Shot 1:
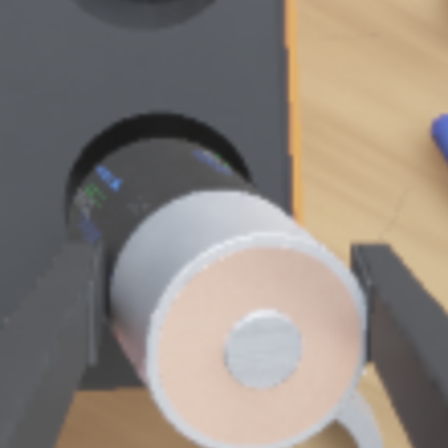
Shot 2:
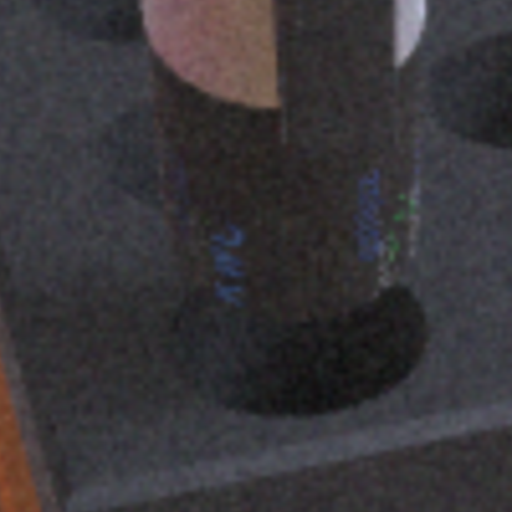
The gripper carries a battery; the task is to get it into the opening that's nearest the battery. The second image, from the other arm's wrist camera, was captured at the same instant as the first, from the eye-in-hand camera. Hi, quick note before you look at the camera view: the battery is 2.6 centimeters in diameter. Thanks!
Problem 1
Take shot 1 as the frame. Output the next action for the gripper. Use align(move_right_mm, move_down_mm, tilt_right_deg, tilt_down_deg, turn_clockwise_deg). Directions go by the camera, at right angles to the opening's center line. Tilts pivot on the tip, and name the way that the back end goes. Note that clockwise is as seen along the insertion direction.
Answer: align(-0.1, 0.5, -15, 0, 0)
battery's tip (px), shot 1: (158, 228)
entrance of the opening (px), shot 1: (160, 207)
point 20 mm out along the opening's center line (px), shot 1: (156, 244)
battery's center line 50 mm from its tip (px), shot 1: (261, 348)
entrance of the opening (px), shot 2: (297, 335)
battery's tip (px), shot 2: (292, 228)
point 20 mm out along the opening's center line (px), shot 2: (283, 175)
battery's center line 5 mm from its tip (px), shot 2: (291, 194)
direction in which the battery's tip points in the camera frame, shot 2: [-0.06, 0.54, 0.84]
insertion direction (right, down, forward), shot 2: [0.01, 0.73, 0.68]
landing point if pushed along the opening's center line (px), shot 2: (301, 334)
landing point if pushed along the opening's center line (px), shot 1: (160, 204)
